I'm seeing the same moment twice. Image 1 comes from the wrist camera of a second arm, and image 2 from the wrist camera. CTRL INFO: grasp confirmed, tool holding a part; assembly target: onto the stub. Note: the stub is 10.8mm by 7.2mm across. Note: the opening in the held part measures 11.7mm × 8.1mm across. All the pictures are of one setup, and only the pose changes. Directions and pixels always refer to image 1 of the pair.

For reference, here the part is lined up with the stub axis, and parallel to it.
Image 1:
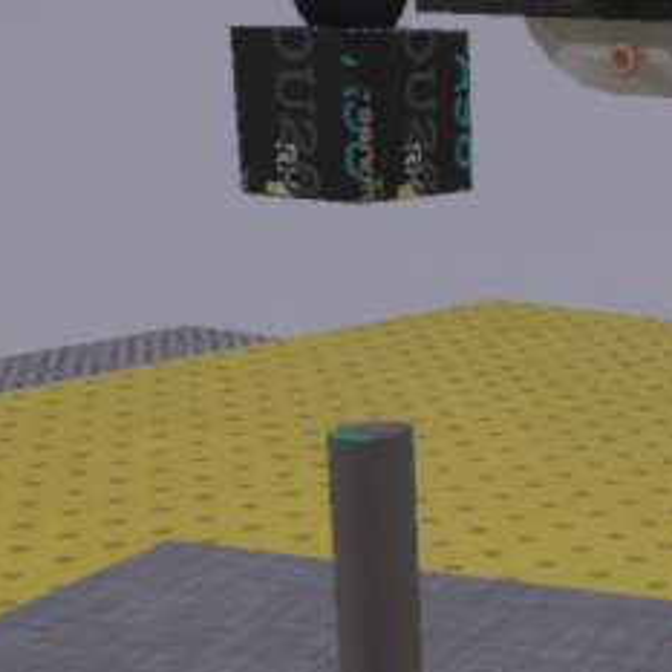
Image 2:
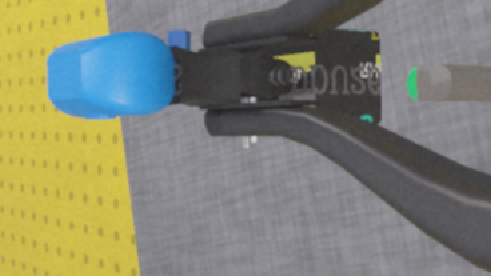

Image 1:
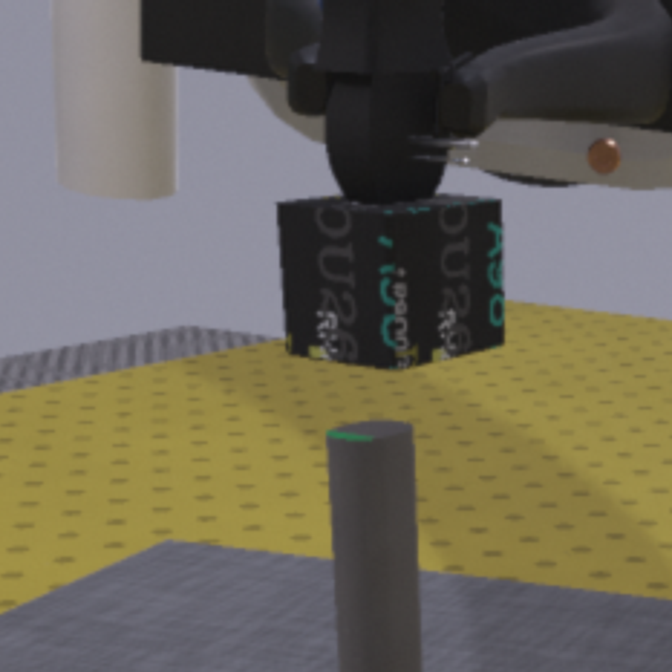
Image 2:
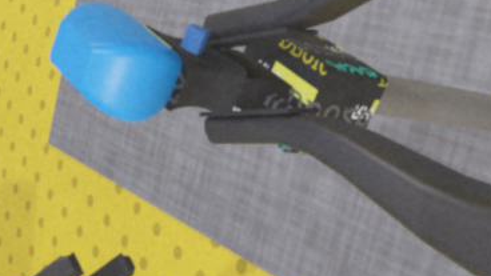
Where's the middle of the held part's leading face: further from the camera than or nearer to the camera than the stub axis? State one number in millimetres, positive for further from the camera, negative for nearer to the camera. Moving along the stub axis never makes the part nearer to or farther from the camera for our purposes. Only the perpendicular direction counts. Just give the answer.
4.3
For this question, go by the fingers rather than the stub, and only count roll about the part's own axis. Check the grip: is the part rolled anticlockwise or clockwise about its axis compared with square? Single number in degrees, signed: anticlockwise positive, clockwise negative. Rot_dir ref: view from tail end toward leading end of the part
-29
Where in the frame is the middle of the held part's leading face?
[397, 350]
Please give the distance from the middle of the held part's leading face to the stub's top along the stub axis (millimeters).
7.8 mm
